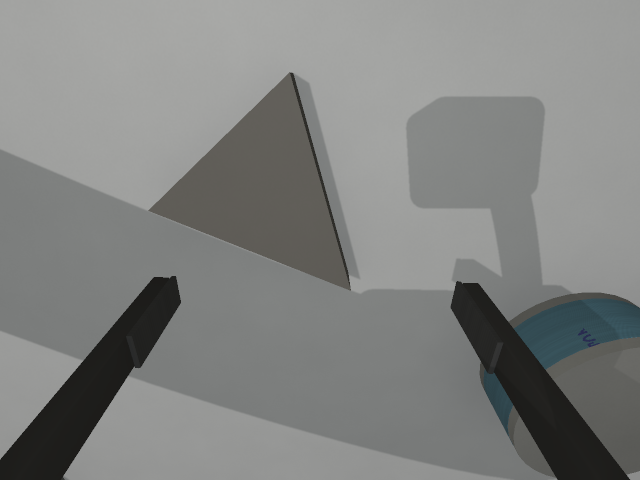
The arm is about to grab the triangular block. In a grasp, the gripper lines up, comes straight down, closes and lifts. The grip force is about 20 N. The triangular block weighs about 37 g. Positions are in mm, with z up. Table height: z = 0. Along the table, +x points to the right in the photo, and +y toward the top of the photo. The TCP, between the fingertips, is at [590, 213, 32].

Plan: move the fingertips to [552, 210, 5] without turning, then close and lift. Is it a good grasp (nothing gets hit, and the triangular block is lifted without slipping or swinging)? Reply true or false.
false
